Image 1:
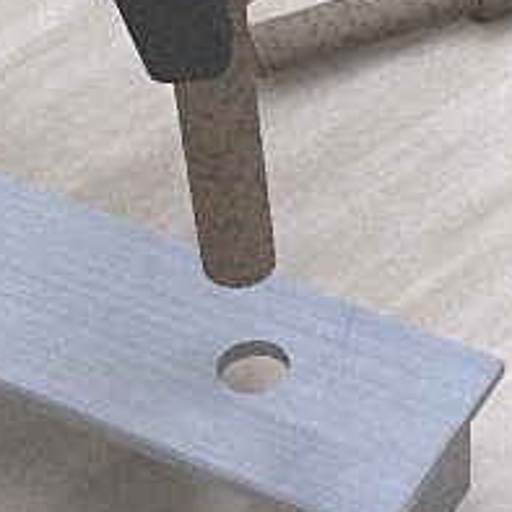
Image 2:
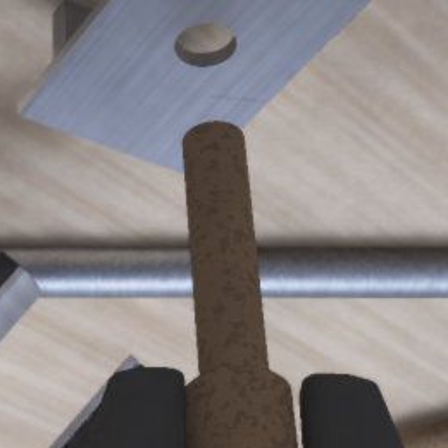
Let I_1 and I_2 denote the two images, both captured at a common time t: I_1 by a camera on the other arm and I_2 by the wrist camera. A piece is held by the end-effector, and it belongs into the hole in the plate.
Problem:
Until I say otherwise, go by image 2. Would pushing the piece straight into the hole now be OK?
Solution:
Yes. It's lined up and straight, so push it straight in.
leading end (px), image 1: (239, 262)
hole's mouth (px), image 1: (253, 366)
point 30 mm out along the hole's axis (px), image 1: (218, 107)
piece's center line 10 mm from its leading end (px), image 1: (227, 174)
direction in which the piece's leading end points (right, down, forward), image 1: [-0.02, 0.69, 0.72]
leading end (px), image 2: (213, 141)
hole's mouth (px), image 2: (205, 45)
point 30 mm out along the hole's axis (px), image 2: (227, 281)
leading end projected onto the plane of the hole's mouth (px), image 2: (204, 45)
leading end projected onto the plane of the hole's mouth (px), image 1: (253, 367)
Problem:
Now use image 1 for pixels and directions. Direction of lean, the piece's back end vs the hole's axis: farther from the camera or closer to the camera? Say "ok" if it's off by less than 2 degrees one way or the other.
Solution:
ok
